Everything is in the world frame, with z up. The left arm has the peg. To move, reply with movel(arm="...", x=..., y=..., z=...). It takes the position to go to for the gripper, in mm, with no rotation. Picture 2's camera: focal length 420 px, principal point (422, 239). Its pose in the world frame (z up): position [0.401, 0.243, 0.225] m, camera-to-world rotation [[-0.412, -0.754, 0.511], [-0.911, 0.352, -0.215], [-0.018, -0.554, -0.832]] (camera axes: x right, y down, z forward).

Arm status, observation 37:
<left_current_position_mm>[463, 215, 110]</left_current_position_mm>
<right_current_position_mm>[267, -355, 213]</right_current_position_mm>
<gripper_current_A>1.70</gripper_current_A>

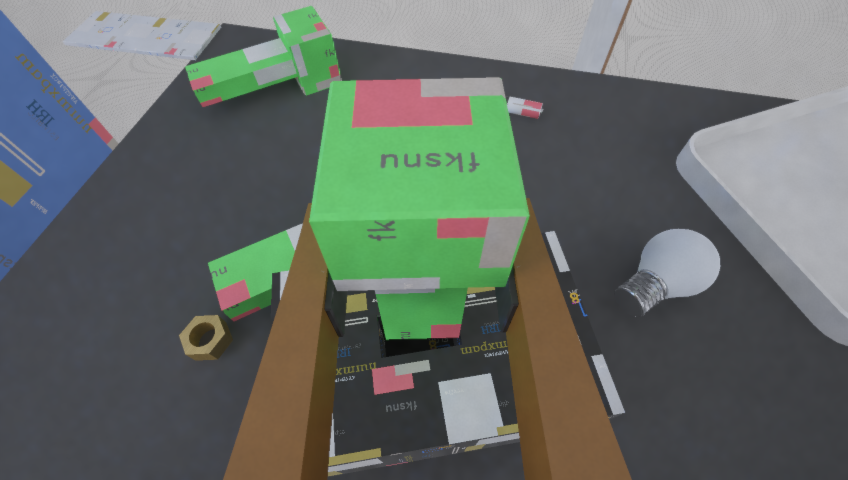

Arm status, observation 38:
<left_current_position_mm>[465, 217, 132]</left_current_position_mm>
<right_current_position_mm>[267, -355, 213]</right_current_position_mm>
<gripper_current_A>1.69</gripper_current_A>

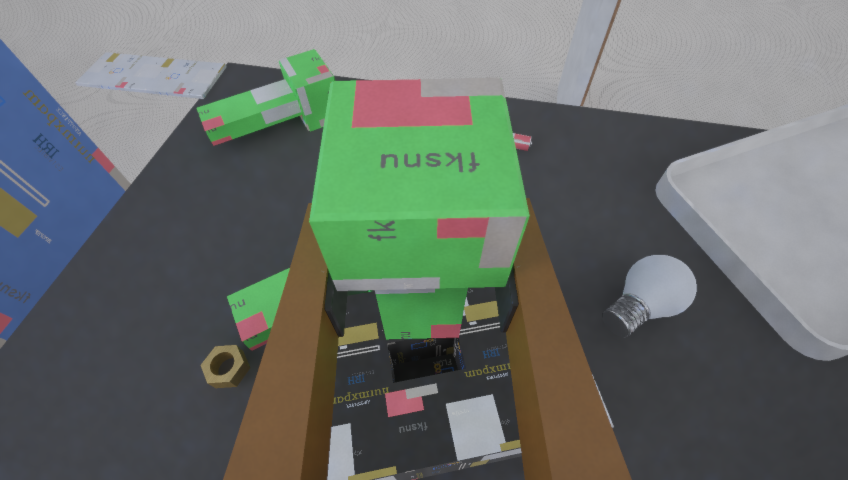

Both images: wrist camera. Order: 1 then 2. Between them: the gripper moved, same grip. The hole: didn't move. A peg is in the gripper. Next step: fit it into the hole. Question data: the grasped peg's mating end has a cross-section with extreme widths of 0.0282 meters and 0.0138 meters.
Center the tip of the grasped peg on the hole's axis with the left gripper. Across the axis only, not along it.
movel(arm="left", x=460, y=218, z=132)

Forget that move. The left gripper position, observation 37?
[463, 215, 110]
